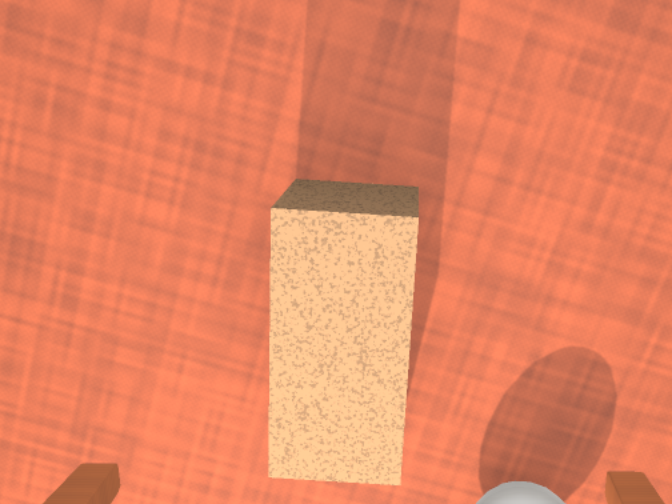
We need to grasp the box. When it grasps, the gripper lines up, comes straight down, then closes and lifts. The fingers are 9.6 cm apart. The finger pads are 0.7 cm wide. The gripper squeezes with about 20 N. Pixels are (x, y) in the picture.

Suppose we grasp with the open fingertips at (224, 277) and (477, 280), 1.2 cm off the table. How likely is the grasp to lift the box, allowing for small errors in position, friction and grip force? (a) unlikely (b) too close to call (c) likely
c
